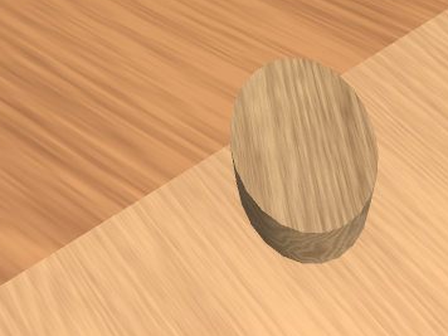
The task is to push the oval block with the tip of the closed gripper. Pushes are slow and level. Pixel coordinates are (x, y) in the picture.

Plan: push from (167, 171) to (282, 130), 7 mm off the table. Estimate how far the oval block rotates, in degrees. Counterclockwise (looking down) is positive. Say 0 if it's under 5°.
-27
